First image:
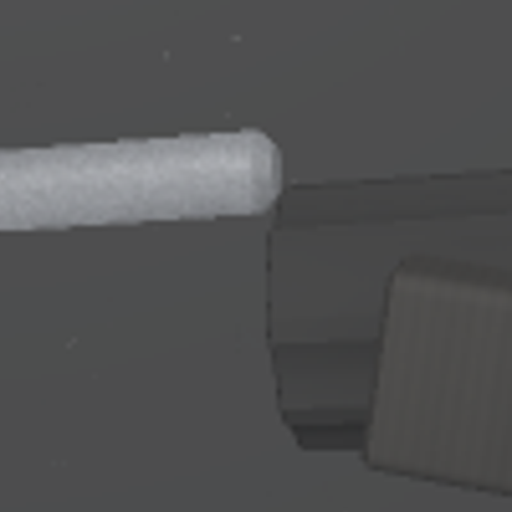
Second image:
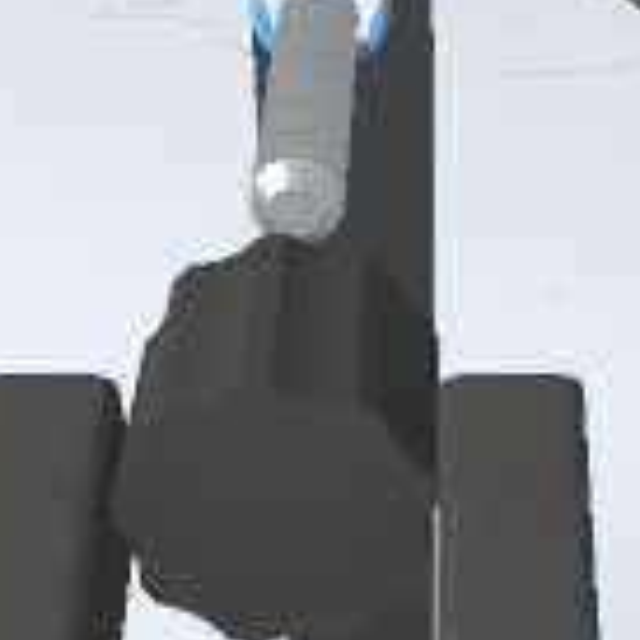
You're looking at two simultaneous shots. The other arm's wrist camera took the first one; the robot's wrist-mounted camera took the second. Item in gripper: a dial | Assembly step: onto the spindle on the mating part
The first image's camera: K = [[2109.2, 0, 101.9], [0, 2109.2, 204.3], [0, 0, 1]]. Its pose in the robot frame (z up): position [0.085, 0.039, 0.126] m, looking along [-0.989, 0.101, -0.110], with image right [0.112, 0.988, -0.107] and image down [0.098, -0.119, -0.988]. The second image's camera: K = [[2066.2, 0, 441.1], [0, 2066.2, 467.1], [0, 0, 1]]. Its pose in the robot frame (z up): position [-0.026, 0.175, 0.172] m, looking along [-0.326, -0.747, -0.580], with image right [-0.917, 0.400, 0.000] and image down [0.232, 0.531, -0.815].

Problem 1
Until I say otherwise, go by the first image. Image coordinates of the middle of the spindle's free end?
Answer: [276, 170]

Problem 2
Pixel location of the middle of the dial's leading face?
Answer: [296, 318]

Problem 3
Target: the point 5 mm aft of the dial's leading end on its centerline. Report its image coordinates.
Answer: [364, 314]

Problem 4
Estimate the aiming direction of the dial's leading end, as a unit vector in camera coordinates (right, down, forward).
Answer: [-0.95, 0.07, 0.30]

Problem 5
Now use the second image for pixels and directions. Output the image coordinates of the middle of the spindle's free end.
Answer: [295, 211]

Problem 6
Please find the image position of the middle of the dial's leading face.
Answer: [293, 361]

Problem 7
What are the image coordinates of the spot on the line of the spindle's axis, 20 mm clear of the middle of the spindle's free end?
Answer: [274, 387]

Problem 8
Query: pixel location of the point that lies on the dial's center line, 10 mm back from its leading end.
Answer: [284, 449]

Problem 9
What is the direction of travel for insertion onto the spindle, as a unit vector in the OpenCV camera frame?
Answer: [0.00, -0.58, 0.81]

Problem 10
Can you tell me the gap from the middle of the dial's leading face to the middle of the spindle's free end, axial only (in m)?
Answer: 0.000 m

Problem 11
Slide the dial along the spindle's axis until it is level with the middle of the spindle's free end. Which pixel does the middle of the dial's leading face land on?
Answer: [294, 357]

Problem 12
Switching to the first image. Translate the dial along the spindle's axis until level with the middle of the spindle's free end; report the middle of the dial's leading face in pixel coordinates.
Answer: [289, 318]

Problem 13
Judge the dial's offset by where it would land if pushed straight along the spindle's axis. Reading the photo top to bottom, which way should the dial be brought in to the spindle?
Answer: Toward the top

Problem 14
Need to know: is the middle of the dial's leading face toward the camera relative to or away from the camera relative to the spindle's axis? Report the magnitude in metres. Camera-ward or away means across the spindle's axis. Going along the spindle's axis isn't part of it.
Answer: Away, 0.001 m

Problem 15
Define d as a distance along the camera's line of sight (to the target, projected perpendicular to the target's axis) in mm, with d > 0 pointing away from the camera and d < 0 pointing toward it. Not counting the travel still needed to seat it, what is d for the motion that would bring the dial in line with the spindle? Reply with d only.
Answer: -1

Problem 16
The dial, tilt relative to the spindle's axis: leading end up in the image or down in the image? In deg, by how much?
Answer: 0°

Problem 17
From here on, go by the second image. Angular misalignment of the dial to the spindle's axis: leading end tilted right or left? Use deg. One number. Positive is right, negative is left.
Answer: 0
